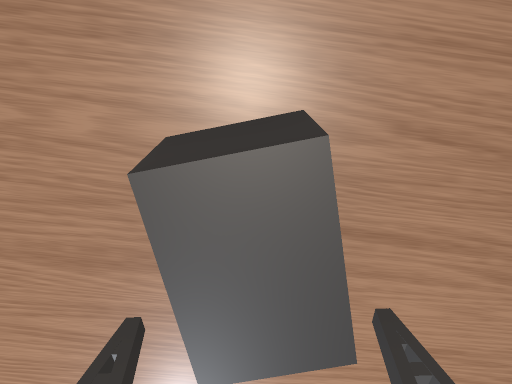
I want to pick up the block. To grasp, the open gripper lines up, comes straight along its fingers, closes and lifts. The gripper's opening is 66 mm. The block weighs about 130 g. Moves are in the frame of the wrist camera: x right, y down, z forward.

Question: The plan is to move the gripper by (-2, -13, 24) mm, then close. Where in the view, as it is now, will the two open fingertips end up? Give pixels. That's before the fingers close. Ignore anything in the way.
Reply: (158, 262) and (345, 255)

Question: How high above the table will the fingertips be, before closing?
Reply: 13 mm

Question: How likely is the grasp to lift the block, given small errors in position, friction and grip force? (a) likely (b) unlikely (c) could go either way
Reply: a
